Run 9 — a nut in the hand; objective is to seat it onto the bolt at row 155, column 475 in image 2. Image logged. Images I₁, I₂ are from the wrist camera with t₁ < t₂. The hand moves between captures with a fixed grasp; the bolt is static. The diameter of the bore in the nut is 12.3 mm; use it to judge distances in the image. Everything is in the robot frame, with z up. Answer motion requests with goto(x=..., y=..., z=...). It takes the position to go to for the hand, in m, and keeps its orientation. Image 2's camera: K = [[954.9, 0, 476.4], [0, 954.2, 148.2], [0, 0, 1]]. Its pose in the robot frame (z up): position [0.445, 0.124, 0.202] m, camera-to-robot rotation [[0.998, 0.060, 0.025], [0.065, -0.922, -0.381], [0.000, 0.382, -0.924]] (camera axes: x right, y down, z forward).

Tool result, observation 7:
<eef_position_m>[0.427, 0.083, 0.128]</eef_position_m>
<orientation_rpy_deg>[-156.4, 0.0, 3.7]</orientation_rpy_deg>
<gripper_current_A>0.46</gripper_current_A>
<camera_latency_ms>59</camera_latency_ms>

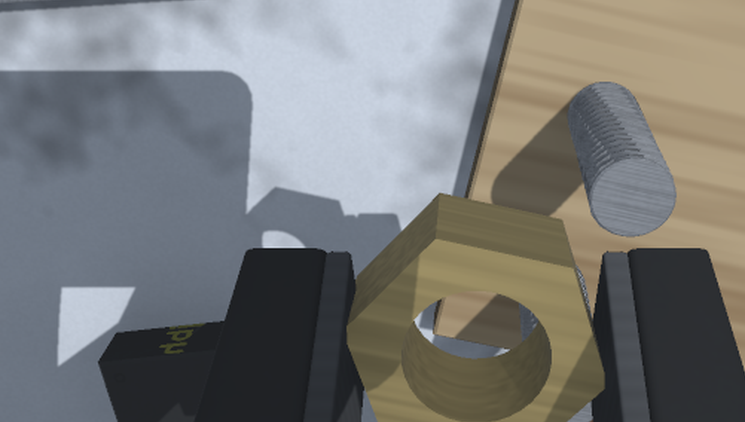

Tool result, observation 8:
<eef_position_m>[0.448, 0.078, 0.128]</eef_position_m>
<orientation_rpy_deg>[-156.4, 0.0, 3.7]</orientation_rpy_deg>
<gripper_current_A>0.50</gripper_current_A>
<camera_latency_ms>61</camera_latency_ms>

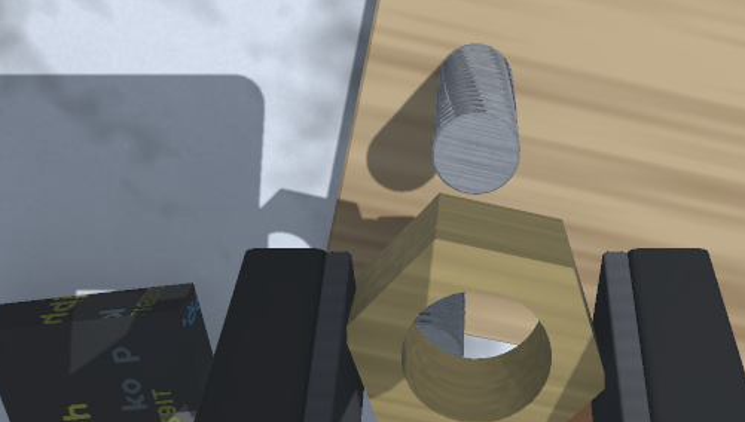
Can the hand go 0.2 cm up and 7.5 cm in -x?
goto(x=0.373, y=0.078, z=0.130)
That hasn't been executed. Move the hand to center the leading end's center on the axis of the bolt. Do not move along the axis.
goto(x=0.448, y=0.076, z=0.128)
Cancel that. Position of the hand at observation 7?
[0.427, 0.083, 0.128]
